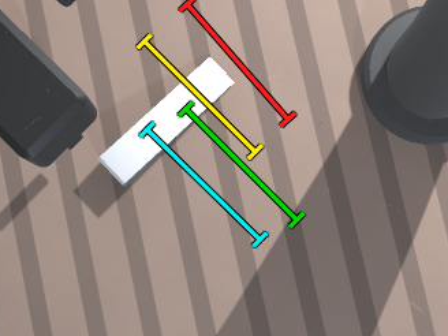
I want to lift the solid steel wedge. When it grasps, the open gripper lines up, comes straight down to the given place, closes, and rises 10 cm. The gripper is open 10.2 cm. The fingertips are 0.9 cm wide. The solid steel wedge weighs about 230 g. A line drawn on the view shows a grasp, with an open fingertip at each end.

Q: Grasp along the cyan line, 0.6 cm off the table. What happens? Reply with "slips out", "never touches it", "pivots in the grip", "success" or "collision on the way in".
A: collision on the way in
